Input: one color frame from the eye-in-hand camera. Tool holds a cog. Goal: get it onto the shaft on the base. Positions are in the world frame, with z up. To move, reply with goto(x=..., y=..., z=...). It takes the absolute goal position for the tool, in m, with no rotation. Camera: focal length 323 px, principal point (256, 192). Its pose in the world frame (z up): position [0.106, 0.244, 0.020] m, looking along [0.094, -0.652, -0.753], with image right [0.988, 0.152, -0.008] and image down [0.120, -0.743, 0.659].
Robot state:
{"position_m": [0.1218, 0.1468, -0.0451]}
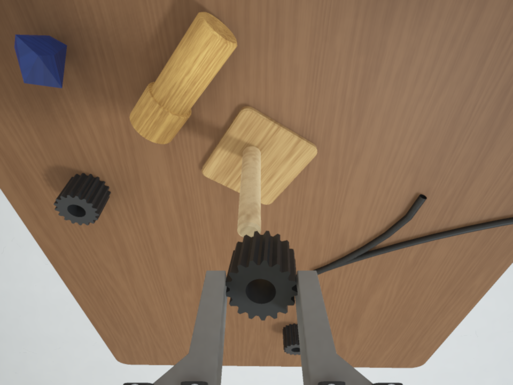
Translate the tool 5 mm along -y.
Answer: goto(x=0.1218, y=0.1418, z=-0.0451)
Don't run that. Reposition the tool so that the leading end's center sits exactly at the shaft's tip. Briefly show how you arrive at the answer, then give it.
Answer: Now at [0.1218, 0.1468, -0.0451]
Move by [-0.0063, 0.0010, -0.0118]
x: 0.1218 - 0.0063 = 0.1155
y: 0.1468 + 0.0010 = 0.1478
z: -0.0451 - 0.0118 = -0.0569
=> goto(x=0.1155, y=0.1478, z=-0.0569)
